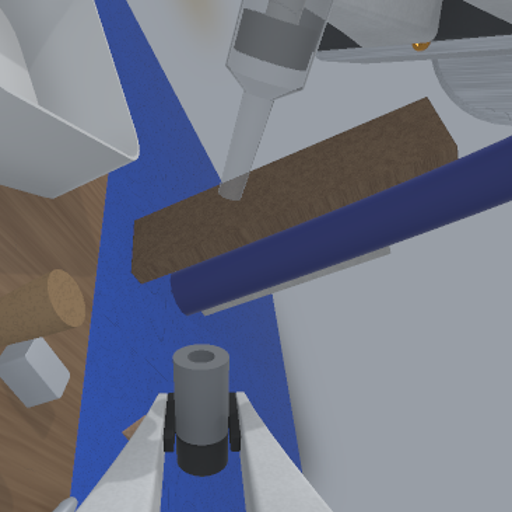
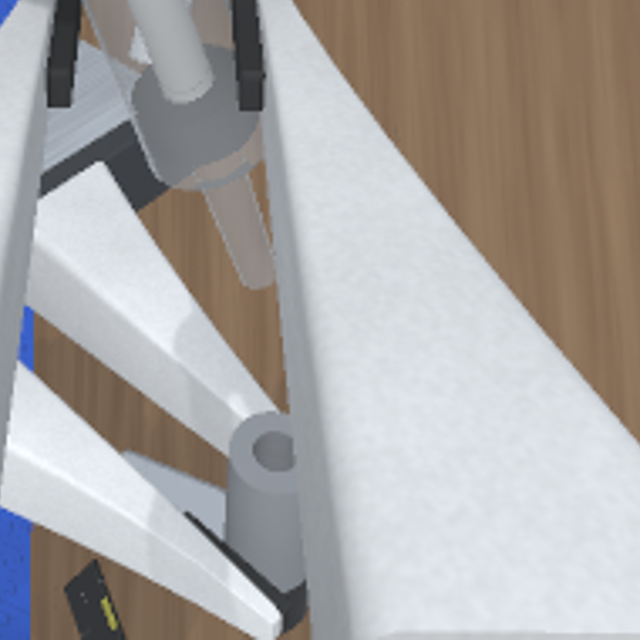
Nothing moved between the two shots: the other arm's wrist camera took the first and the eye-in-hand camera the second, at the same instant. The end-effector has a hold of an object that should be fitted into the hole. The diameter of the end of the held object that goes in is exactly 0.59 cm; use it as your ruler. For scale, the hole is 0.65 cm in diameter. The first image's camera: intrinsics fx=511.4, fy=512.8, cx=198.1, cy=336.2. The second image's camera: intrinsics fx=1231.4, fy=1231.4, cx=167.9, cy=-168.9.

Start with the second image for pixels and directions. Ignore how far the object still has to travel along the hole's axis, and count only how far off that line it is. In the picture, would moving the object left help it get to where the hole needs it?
No
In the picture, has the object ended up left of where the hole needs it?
Yes
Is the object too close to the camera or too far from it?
Too close
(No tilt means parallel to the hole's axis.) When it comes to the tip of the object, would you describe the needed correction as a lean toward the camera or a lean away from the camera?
Toward
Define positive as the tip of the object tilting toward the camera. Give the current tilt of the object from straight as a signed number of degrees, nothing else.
-7
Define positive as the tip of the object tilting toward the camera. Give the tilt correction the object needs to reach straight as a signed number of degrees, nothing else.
7
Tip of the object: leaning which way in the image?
Right
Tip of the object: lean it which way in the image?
Left
